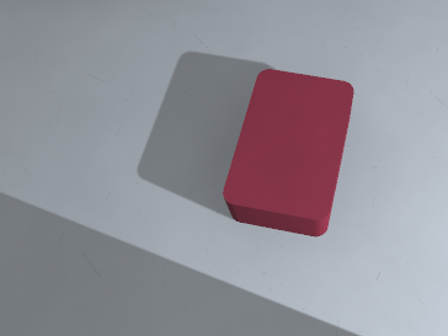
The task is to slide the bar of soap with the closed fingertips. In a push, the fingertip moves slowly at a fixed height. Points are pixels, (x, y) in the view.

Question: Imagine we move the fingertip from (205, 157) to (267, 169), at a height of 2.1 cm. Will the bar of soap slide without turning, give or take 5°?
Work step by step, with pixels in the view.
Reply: In the view, it goes mostly right.
The center of mass is at (292, 151). Projected to the push's height, it's at (291, 144).
The push's line passes below the center of mass.
Pushing right, below the center of mass, turns it counterclockwise.
Answer: No
